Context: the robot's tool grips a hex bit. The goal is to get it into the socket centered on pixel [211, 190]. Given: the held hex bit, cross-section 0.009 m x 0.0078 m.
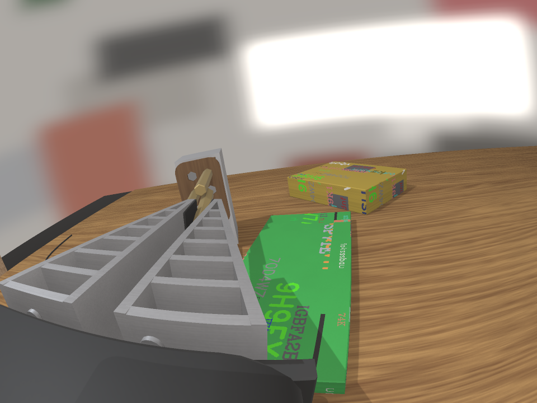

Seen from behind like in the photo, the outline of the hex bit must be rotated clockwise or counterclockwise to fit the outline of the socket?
counterclockwise
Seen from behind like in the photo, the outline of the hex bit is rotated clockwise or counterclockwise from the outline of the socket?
clockwise
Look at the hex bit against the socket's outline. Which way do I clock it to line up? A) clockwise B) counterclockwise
B
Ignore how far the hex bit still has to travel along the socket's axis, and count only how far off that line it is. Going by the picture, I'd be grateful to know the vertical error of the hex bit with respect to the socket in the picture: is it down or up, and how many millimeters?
Up, 7.4 mm
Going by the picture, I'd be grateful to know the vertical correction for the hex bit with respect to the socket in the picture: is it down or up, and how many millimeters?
Down, 7.4 mm
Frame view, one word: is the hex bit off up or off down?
up
